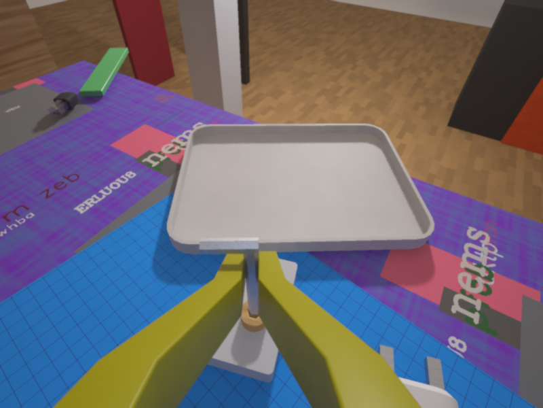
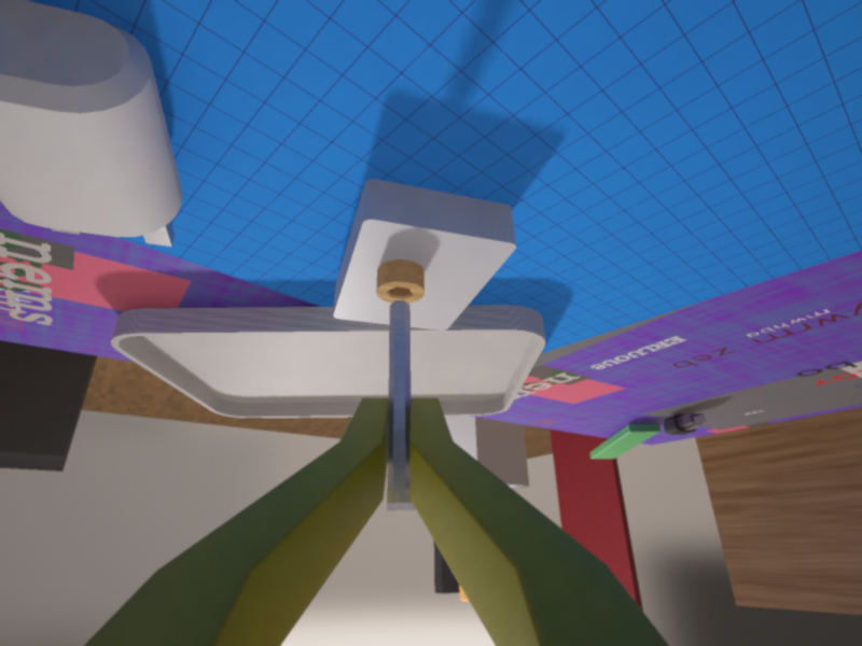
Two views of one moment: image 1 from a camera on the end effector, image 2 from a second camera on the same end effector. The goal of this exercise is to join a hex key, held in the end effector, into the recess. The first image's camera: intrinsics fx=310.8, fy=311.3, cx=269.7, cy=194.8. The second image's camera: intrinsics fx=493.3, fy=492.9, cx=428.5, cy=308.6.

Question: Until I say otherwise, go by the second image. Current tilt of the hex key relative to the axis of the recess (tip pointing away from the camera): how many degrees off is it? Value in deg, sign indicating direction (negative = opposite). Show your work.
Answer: Tip at [399, 303]
50 mm back along its center line: [399, 483]
If it were straight, that would be at [396, 483]
The difference has a component of 0.1 px away from the camera
At about 0.49 px/mm, that's 0.1 / 0.49 = 0.2 mm
Its back end leans asin(0.2 / 50) = 0° that way
Final answer: 0
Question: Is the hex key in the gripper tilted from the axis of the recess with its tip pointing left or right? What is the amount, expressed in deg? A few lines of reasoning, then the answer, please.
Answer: Tip at [399, 303]
50 mm back along its center line: [399, 483]
If it were straight, that would be at [396, 483]
The difference has a component of 2.7 px right
At about 4.03 px/mm, that's 2.7 / 4.03 = 0.7 mm
Its back end leans asin(0.7 / 50) = 1° that way, so its tip points left
Final answer: 1° left
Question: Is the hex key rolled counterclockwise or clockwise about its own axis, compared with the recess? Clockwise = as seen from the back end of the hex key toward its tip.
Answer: Counterclockwise
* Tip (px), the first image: [254, 309]
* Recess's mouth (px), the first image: [254, 311]
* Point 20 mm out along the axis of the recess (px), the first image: [253, 292]
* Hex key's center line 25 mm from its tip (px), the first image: [252, 283]
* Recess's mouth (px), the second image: [400, 293]
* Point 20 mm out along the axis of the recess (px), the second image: [399, 356]
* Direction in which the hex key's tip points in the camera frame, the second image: [-0.02, -0.90, 0.43]
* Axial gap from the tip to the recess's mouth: 3.9 mm
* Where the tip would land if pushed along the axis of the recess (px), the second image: [400, 292]
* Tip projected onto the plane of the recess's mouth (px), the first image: [254, 313]
